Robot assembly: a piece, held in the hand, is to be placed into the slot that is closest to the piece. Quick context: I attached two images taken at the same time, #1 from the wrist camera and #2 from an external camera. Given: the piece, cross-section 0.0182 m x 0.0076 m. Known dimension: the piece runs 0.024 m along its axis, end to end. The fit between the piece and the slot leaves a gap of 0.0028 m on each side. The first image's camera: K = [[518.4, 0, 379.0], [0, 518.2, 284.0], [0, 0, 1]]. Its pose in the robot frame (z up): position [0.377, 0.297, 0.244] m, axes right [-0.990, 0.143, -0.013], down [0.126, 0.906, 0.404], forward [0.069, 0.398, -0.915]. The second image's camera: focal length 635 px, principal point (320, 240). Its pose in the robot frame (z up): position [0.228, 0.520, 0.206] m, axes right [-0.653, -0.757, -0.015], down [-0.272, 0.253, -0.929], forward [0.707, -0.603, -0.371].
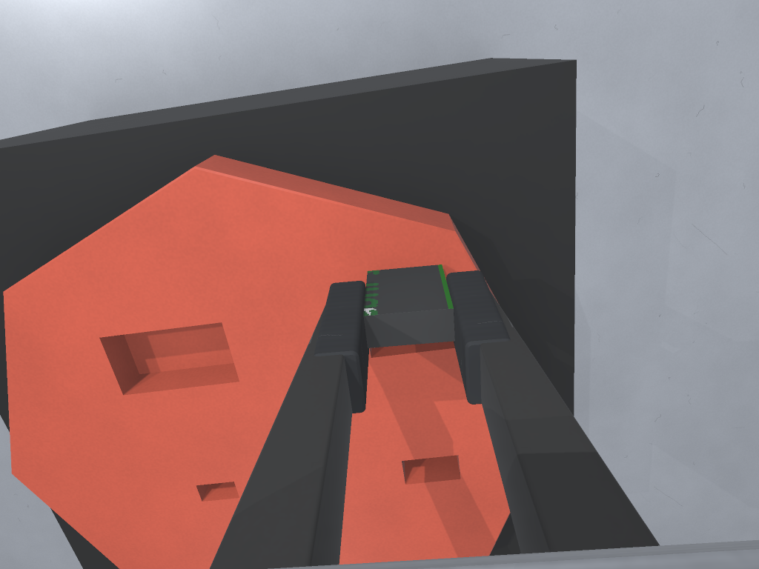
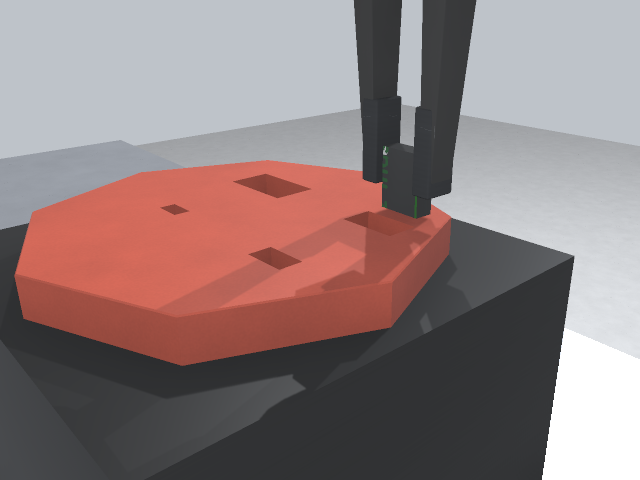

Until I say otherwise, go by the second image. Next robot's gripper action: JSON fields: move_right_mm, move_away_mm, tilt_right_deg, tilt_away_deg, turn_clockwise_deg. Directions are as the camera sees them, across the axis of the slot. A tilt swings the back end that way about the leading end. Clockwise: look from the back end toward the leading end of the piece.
{"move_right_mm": -9.9, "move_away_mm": -10.8, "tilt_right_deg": 0, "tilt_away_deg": 0, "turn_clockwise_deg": -2}
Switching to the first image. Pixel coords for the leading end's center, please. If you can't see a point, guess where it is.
(405, 281)
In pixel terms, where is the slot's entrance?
(412, 330)
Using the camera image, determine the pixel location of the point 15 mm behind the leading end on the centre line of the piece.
(408, 309)
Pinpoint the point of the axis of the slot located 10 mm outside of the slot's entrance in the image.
(414, 351)
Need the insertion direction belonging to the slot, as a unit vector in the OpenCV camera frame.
[0.01, -0.40, 0.91]
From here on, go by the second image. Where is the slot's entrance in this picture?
(378, 222)
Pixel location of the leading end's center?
(405, 210)
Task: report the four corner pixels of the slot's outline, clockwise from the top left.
(343, 219), (368, 211), (415, 226), (389, 236)
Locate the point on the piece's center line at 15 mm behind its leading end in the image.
(407, 171)
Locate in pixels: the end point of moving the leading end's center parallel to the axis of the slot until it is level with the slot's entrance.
(405, 213)
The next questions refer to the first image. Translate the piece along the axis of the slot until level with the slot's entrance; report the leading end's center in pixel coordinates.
(405, 279)
